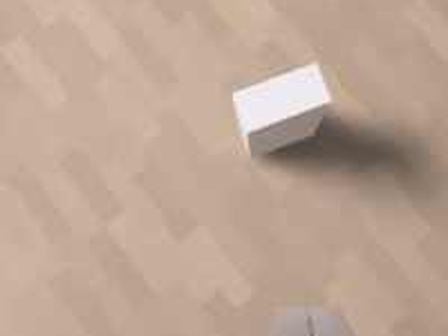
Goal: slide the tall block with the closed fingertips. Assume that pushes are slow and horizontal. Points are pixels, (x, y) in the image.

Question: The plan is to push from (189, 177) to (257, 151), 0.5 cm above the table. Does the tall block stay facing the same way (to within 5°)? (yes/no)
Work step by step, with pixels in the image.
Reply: In the image, it goes mostly right.
The center of mass is at (278, 117). Projected to the push's height, it's at (276, 130).
The push's line passes below the center of mass.
Pushing right, below the center of mass, turns it counterclockwise.
Answer: no
